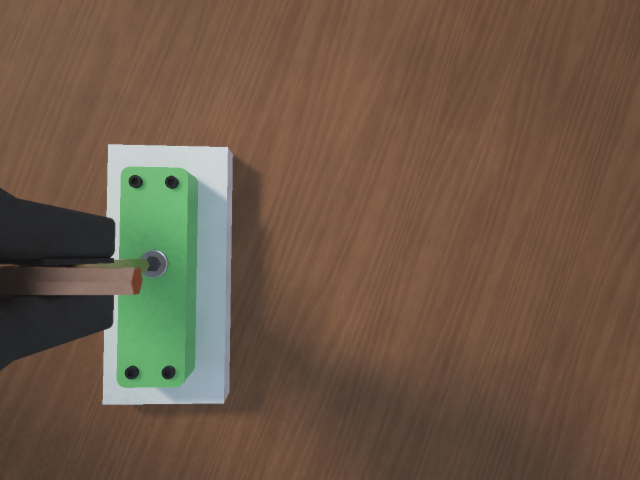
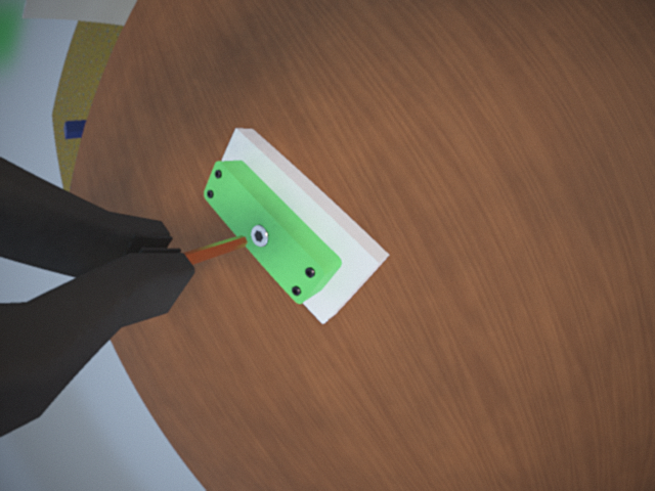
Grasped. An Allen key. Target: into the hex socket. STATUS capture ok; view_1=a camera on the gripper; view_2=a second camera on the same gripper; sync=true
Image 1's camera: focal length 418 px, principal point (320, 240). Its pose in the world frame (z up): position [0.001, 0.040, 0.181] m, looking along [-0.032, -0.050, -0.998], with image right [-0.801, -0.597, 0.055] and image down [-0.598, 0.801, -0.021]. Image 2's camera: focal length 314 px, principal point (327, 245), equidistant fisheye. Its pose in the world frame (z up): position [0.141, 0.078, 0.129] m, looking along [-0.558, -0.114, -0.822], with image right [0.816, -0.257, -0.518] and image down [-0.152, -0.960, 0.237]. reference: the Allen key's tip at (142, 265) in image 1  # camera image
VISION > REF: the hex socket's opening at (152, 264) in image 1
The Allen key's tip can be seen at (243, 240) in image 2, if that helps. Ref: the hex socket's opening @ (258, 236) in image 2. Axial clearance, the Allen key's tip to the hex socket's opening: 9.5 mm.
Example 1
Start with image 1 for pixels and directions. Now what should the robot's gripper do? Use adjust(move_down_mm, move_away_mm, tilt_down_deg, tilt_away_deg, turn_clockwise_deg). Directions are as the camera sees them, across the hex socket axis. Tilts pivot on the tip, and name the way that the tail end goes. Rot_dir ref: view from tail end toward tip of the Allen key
adjust(0.0, -0.2, 0, 0, 0)

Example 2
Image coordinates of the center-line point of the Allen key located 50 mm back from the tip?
(54, 274)

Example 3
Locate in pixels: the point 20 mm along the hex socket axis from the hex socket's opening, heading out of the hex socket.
(130, 266)

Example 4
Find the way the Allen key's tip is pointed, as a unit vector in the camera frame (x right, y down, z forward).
[-0.05, 0.02, 1.00]

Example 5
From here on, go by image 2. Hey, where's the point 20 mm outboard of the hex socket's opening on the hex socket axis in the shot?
(225, 246)

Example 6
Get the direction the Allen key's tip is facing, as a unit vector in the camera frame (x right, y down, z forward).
[0.52, -0.24, 0.82]

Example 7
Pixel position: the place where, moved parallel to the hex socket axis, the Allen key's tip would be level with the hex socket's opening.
(258, 236)

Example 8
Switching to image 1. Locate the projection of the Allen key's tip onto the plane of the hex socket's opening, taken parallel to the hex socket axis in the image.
(152, 264)
